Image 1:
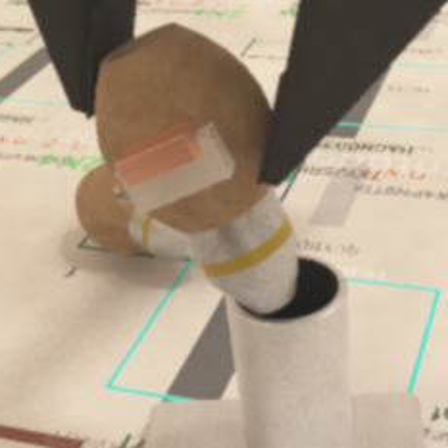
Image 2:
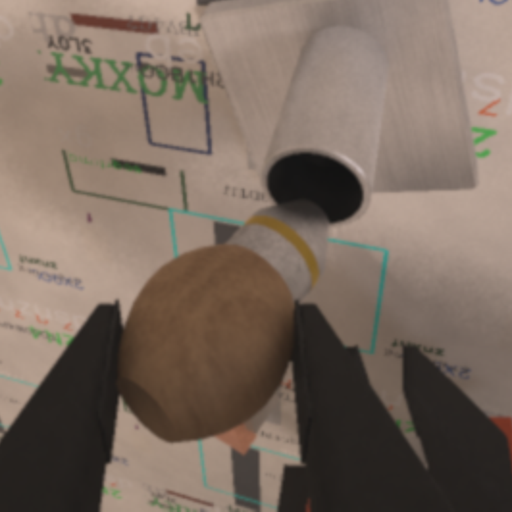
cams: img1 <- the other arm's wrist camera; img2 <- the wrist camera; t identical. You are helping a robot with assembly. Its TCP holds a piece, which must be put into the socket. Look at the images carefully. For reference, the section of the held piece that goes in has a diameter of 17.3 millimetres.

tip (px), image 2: [310, 216]
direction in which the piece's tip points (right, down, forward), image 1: [0.42, 0.78, 0.47]
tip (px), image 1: [274, 298]
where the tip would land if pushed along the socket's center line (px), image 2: [312, 210]
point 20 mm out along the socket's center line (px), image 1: [277, 191]
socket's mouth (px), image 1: [285, 286]
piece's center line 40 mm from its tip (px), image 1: [166, 95]
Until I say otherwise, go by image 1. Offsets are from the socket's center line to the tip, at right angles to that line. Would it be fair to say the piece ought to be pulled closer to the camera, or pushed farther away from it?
pushed
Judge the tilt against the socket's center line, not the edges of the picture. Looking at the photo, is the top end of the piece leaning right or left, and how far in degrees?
Left, 20°
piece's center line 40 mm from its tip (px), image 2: [182, 366]
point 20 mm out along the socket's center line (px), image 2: [295, 270]
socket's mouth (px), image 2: [314, 189]
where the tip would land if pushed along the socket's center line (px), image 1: [274, 306]
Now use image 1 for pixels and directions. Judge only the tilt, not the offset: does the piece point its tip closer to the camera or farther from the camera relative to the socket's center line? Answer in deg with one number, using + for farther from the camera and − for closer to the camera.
-9
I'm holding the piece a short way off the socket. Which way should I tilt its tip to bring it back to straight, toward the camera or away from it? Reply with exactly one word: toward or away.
away
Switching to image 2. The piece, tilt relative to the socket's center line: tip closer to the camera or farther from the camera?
closer
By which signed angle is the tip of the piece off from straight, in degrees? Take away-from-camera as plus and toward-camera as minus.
-2°
